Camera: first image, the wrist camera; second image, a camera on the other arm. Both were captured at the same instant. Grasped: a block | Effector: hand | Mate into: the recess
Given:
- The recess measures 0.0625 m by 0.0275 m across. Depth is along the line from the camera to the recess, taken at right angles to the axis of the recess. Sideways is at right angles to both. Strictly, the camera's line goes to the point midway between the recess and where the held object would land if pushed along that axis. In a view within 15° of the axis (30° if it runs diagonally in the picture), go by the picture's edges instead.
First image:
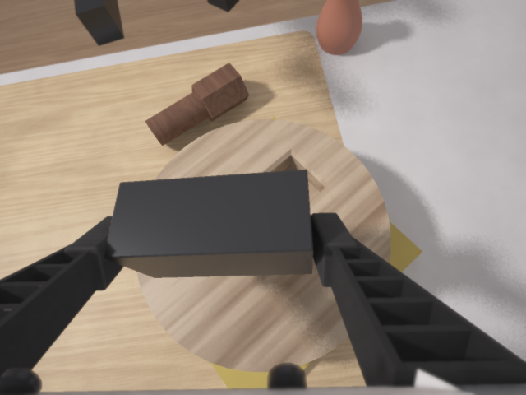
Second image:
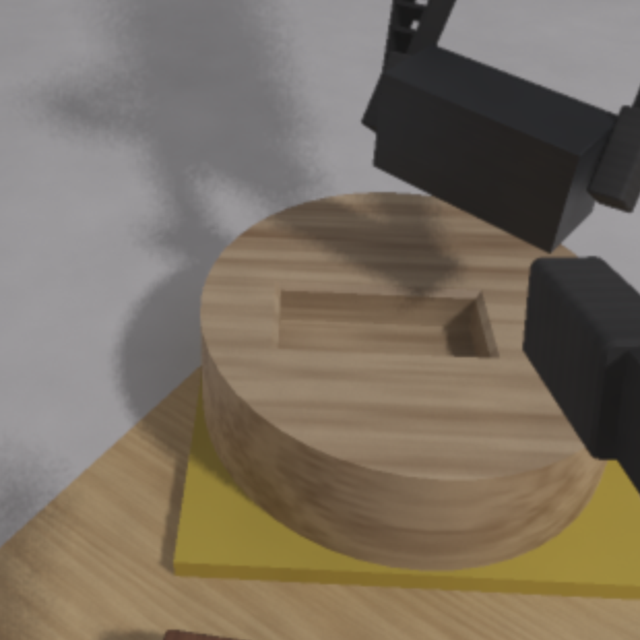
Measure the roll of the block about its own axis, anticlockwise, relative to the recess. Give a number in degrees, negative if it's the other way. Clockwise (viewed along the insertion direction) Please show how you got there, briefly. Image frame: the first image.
Across its bottom, its midline runs from (160, 246) to (309, 240)
Matched to the recess, that would run from (170, 296) to (288, 196)
So it's rolled about 40° clockwise
Answer: -40
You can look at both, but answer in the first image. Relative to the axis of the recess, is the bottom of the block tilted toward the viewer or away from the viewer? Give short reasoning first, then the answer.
If it were straight, the block would be seen about 16° from end-on
It's seen about 21° from end-on
Its tail end leans 21 - 16 = 5° away from the viewer, so its bottom points toward the viewer
Answer: toward
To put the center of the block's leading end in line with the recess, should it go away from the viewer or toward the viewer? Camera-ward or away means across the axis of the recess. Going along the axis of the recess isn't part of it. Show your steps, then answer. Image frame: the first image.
The first image: bottom at (232, 243), recess at (265, 205)
The second image: bottom at (478, 189), recess at (381, 317)
Let g be the gap along the axis, d the offset away from the first image's camera, and s the offset to the right in the first image
s ≈ -20.5 mm
In the first image it looks -11.3 mm out along the axis: 0.34 g + 0.92 d + 0.17 s = -11.3
In the second image it looks 41.4 mm out along the axis: 0.76 g - 0.64 d + 0.09 s = 41.4
Solving: g = 37.9 mm, d = -22.5 mm
Answer: away
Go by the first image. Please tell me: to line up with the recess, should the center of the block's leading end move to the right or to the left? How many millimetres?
20.5 mm right
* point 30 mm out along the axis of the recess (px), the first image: (259, 182)
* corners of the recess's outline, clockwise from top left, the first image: (203, 224), (291, 153), (325, 186), (236, 264)
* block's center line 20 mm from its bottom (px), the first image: (218, 227)
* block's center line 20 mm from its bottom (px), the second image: (490, 132)
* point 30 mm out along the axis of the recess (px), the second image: (391, 238)
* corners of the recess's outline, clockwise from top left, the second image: (280, 285), (476, 293), (492, 353), (278, 344)
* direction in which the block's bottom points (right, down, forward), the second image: [-0.01, 0.78, 0.62]
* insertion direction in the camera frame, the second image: [-0.02, 0.83, 0.56]
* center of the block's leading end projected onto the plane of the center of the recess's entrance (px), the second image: (459, 289)
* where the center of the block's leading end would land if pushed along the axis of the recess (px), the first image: (246, 260)
